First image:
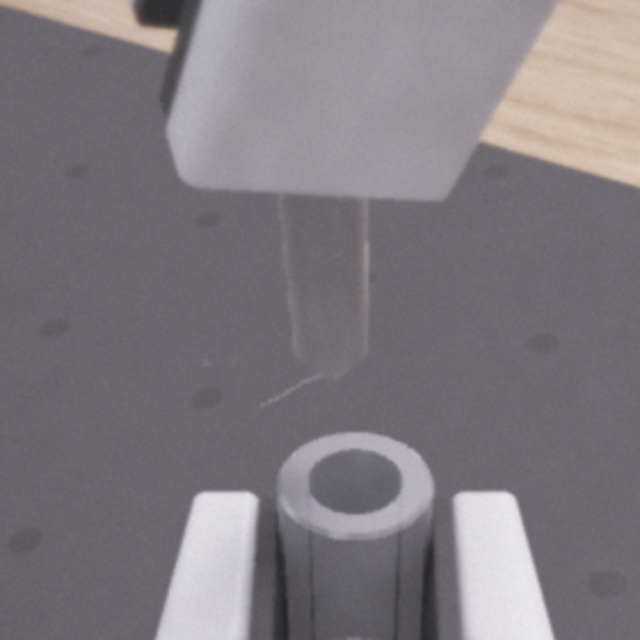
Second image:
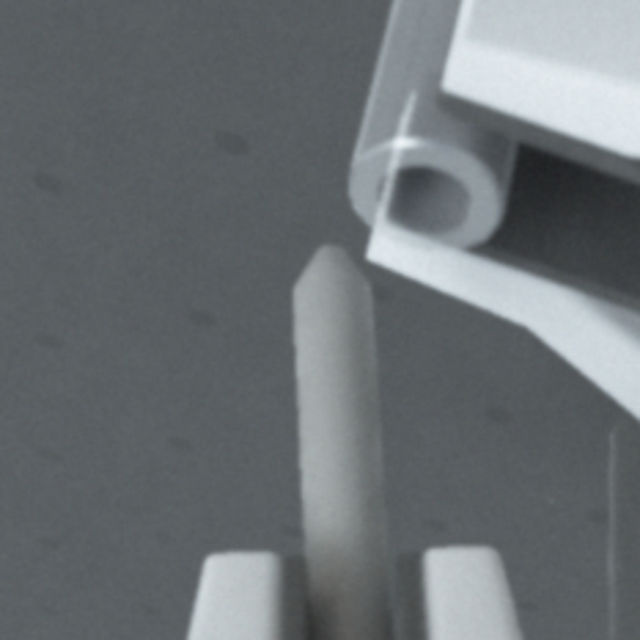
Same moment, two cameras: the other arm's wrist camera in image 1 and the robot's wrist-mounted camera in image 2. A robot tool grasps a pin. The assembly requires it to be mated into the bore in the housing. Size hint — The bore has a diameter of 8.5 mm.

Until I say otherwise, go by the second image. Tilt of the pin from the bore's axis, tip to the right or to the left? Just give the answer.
Left
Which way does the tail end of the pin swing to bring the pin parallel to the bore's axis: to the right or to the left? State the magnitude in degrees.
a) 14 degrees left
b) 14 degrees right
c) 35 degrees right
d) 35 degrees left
a
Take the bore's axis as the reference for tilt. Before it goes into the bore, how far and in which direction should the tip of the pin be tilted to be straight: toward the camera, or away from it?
3° away from the camera
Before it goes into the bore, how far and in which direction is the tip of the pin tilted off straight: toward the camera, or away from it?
3° toward the camera
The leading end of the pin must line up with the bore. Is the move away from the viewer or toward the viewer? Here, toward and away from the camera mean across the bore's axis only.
Toward
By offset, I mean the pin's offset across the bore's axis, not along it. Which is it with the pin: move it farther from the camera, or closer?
Move it closer to the camera, 1.1 mm.
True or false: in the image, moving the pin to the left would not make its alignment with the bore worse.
False
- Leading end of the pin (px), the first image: (332, 369)
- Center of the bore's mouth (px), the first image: (355, 481)
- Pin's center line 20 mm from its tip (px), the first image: (323, 212)
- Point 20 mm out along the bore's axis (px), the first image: (355, 295)
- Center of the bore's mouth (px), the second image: (425, 200)
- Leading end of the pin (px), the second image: (330, 252)
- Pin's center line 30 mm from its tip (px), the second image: (347, 572)
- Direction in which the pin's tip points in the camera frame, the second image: [-0.06, -0.92, 0.39]
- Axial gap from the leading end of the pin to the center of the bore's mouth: 7.2 mm
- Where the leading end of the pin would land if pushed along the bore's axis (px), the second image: (346, 189)
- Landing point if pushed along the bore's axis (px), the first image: (333, 431)
